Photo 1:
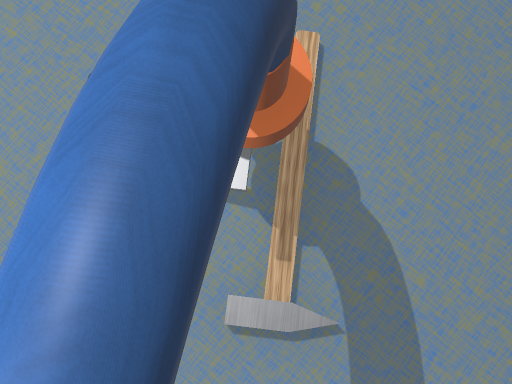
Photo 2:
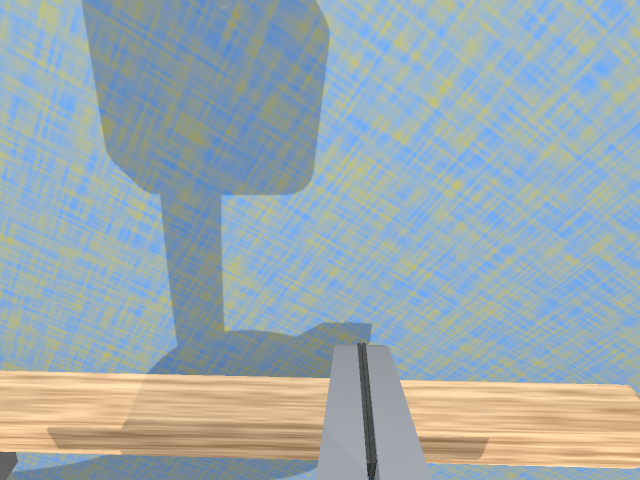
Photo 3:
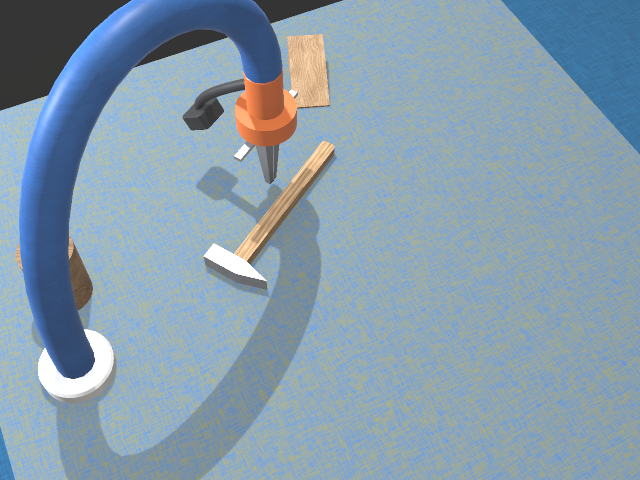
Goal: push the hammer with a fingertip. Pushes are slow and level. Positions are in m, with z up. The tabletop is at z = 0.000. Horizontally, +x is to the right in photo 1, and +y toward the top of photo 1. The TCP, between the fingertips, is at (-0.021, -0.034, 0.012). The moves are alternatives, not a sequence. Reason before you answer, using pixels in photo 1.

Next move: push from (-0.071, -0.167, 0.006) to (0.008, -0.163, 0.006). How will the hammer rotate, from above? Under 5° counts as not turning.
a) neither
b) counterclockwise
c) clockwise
Center of mass: (274, 292)
Path: (189, 296) to (286, 291)
The line of the push goes through the center of mass.
That leaves almost no lever to turn it.
Answer: a

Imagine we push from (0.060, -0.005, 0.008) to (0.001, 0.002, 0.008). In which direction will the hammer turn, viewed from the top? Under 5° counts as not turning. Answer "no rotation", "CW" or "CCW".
Center of mass: (274, 292)
Path: (346, 105) to (276, 97)
Looking along the push, its line passes 0.165 m right of the center of mass.
Pushing on the right turns it counterclockwise.
Answer: CCW

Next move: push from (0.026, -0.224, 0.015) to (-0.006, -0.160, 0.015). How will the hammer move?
Center of mass: (274, 292)
Path: (310, 368) to (269, 286)
Looking along the push, its line passes 0.002 m left of the center of mass.
That leaves almost no lever to turn it.
Answer: It slides along with almost no turn.

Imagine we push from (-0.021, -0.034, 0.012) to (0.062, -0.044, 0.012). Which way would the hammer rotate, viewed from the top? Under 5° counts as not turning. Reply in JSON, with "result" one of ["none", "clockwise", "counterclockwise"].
Center of mass: (274, 292)
Path: (251, 136) to (349, 148)
Looking along the push, its line passes 0.126 m left of the center of mass.
Pushing on the left turns it clockwise.
Answer: {"result": "clockwise"}
